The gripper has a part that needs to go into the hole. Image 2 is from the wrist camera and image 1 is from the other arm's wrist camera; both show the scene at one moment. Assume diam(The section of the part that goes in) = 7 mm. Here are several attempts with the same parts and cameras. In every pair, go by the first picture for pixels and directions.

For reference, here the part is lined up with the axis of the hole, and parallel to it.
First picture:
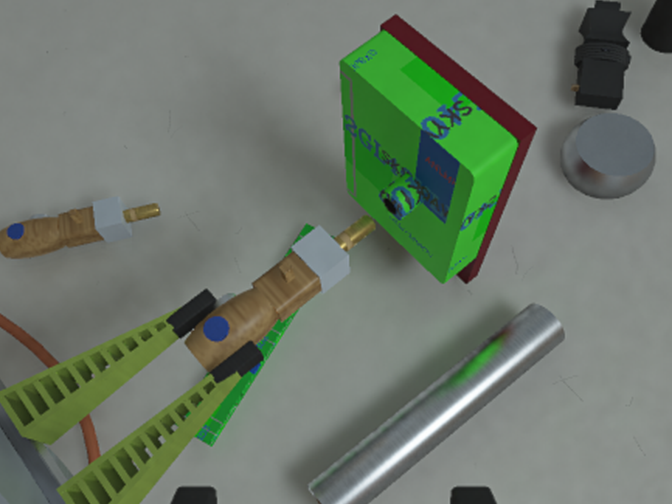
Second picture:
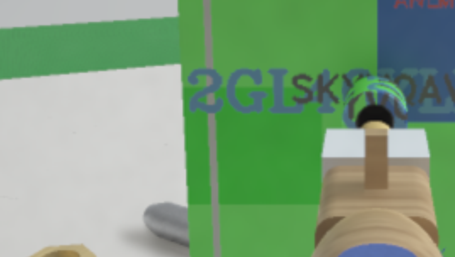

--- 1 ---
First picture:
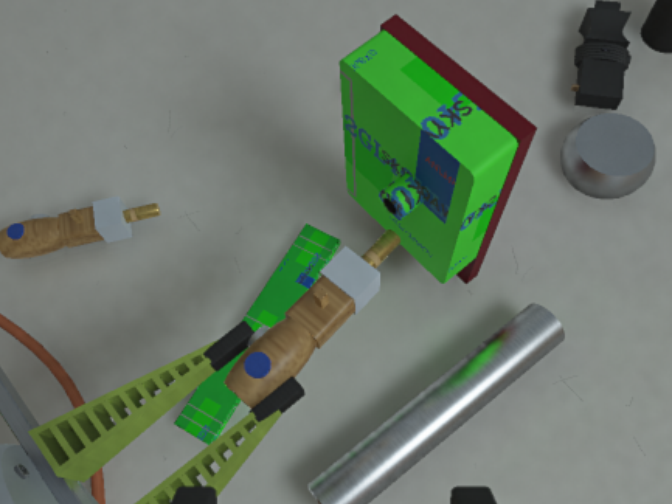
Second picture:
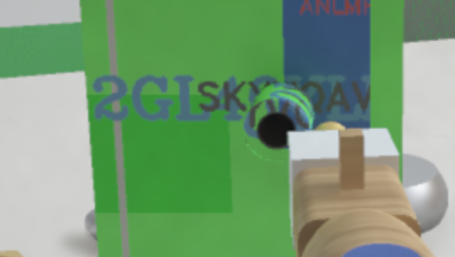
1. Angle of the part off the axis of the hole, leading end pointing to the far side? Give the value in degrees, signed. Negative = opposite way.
3
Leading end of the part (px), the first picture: (394, 236)

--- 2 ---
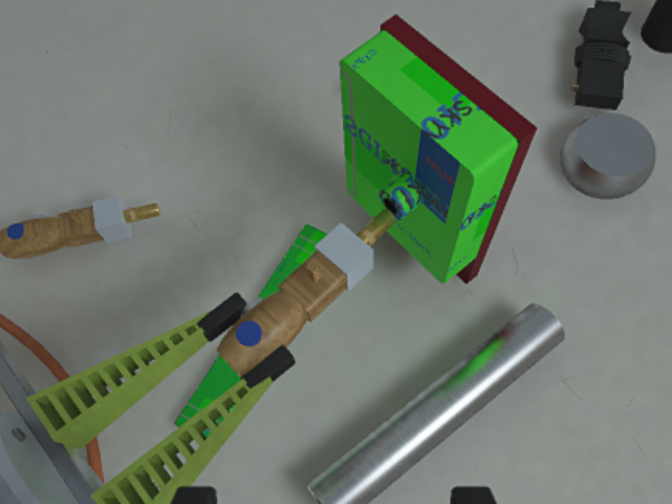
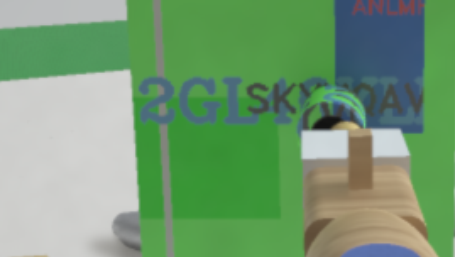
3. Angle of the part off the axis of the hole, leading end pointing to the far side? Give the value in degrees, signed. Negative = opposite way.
2
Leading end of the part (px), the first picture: (389, 215)

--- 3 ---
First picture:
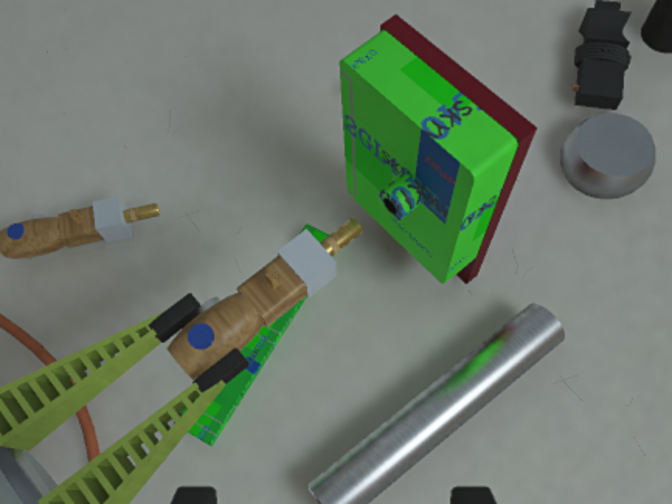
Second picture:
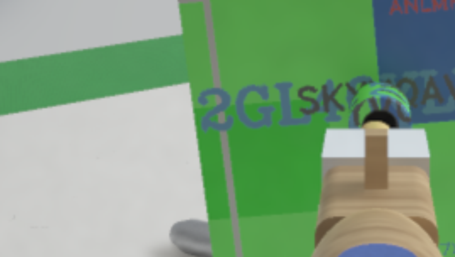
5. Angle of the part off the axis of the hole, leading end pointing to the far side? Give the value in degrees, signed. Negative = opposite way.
0
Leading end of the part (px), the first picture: (357, 225)

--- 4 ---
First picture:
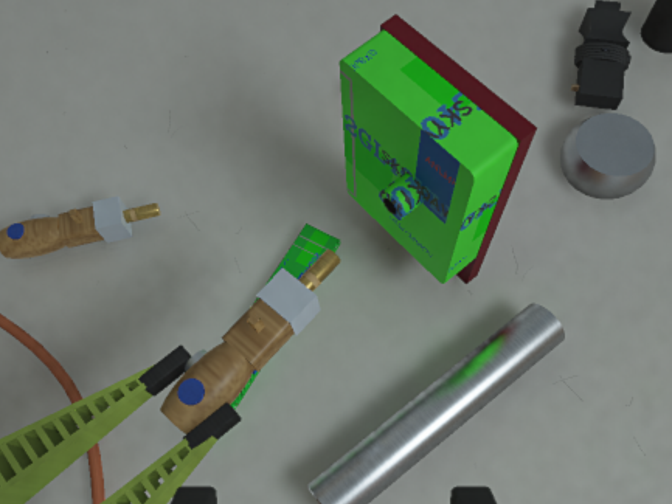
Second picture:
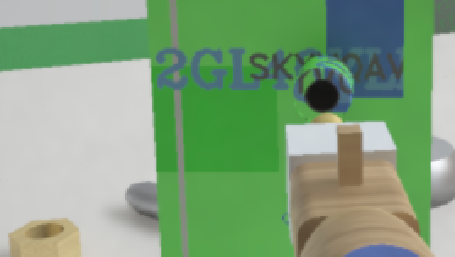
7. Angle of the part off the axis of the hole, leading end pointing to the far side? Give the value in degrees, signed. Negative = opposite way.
2
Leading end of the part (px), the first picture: (334, 255)

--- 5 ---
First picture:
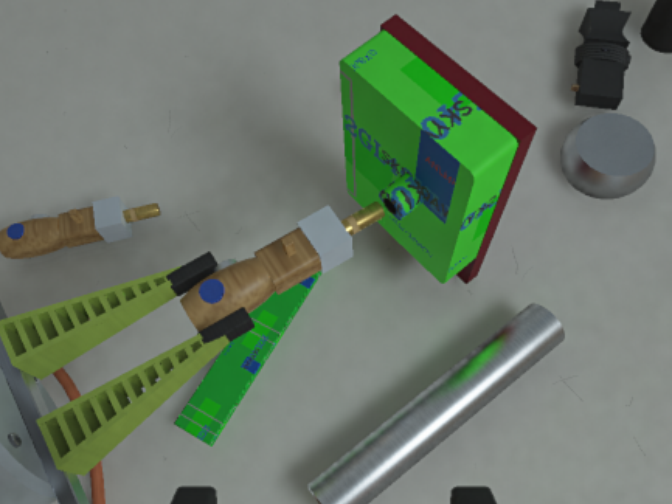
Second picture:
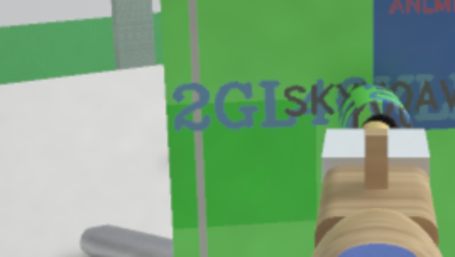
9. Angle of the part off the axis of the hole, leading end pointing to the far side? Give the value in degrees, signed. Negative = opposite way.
-4
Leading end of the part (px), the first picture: (380, 209)
